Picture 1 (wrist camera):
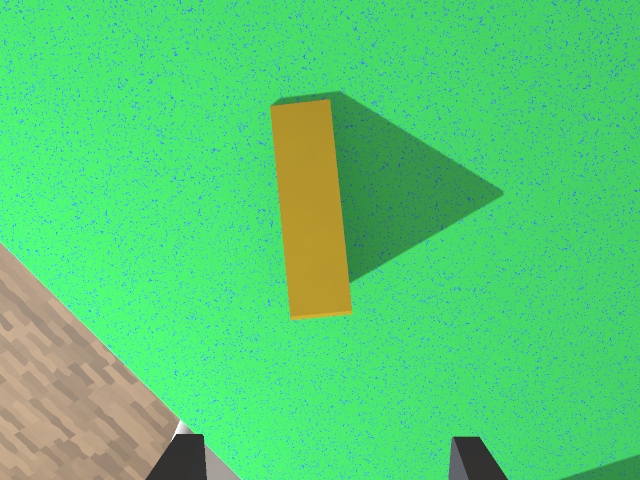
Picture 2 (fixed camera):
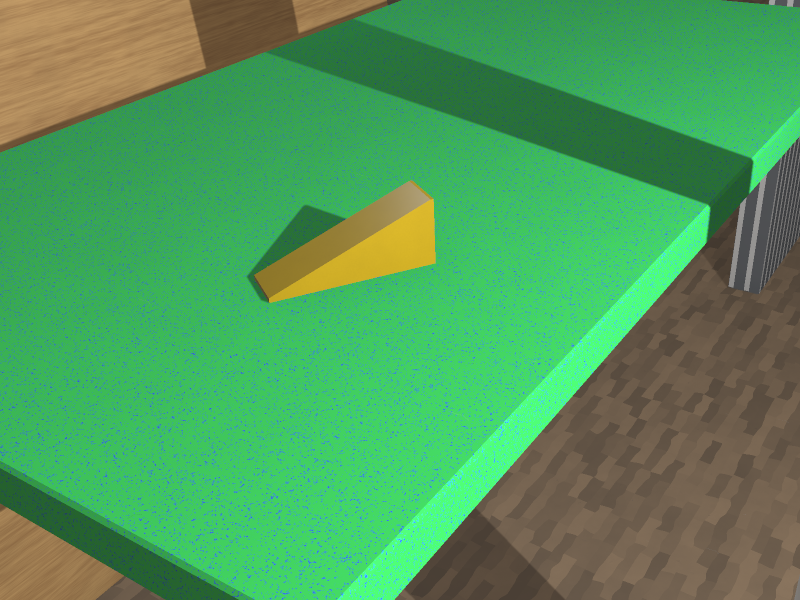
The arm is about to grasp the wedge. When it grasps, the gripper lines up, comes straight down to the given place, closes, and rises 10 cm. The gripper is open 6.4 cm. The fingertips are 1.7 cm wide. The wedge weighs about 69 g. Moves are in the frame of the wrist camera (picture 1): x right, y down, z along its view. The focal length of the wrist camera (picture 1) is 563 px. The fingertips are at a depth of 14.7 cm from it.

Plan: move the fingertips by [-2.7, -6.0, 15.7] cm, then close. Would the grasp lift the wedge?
No

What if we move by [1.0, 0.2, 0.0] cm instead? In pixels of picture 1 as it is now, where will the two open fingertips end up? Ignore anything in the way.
[243, 463] and [488, 466]

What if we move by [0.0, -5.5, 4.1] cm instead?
[230, 247] and [421, 247]
